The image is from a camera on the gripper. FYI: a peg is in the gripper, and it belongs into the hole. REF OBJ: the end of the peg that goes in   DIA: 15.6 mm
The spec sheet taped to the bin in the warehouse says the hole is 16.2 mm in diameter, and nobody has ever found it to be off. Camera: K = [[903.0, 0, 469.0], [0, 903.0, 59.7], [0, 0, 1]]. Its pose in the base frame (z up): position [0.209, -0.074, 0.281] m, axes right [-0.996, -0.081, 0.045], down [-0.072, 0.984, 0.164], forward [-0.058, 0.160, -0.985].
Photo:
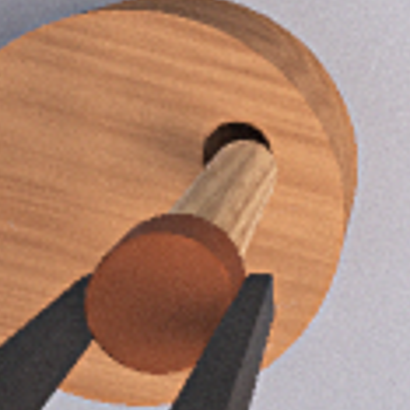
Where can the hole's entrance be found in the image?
(236, 155)
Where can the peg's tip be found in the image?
(245, 171)
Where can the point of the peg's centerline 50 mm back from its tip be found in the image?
(208, 230)
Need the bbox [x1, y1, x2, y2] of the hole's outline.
[202, 122, 269, 187]
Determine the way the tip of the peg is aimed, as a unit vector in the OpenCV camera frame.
[-0.11, -0.10, 0.99]
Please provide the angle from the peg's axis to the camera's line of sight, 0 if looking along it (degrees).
15°
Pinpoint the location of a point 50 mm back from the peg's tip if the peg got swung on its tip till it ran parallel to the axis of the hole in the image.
(192, 248)
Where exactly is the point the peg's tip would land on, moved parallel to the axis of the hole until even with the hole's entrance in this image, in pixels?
(247, 168)
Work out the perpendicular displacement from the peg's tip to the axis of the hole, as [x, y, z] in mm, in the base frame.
[2.9, -3.2, 0.0]
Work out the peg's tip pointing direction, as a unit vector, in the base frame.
[0.05, 0.07, -1.00]
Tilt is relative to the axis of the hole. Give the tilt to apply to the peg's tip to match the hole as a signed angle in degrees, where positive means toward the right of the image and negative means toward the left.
+3°
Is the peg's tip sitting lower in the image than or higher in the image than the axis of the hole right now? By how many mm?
lower, 3.4 mm
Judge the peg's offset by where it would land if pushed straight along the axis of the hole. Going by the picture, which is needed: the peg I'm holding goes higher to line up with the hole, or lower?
higher
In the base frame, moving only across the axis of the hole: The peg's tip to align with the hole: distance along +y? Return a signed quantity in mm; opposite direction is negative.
-3.2
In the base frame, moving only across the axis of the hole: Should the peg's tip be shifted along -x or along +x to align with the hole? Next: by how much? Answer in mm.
+x, 2.9 mm
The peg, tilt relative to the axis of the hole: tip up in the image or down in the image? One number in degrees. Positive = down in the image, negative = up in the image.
+4
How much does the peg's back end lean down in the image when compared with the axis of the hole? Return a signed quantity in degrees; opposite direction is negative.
-4
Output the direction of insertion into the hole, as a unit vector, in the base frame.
[0.00, 0.00, -1.00]
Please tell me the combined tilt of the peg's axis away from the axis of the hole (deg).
5°
